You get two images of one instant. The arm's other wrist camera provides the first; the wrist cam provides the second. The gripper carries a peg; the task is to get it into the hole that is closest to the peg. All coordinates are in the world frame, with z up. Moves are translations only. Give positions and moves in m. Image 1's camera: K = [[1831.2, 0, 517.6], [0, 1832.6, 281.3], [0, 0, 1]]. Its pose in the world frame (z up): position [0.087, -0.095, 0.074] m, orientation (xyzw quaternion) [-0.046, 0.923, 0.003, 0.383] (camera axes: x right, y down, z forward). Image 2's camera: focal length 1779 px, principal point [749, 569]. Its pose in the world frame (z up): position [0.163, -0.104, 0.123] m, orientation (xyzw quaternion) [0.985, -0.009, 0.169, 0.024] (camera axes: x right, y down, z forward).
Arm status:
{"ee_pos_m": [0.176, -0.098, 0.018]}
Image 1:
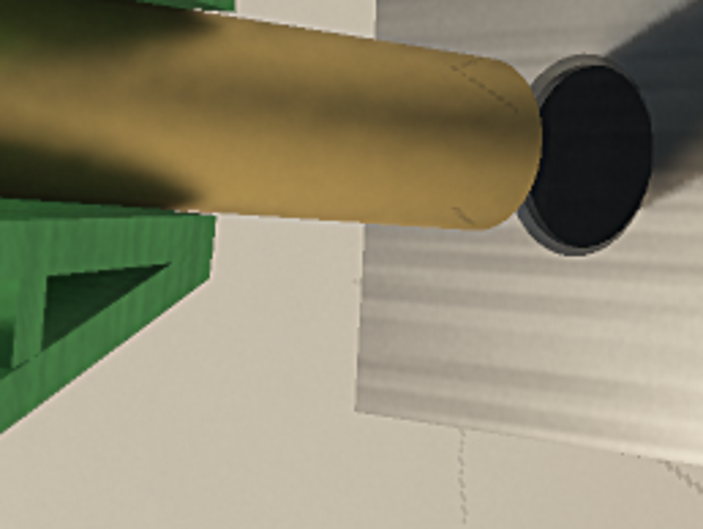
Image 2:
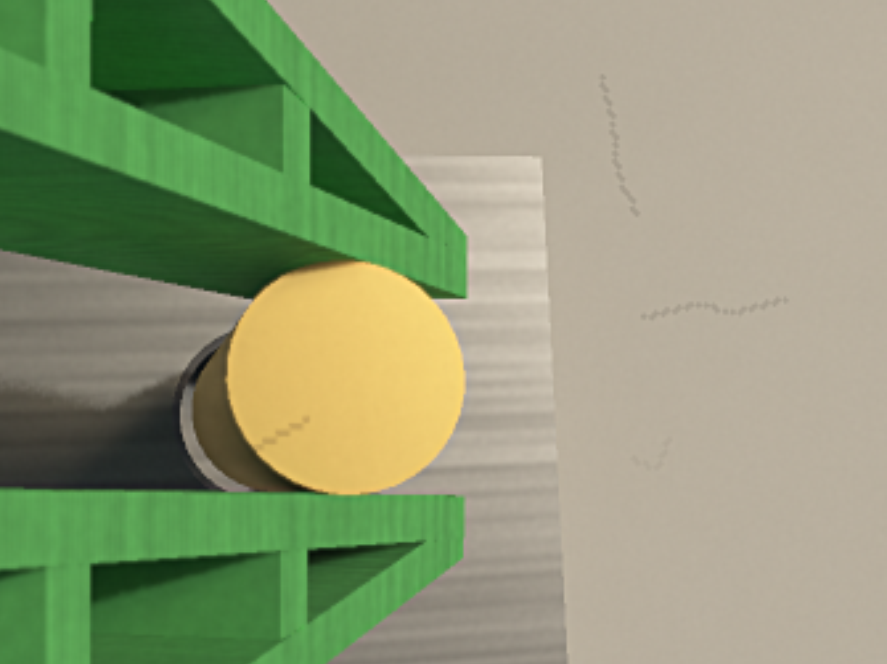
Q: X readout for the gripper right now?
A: 0.176 m
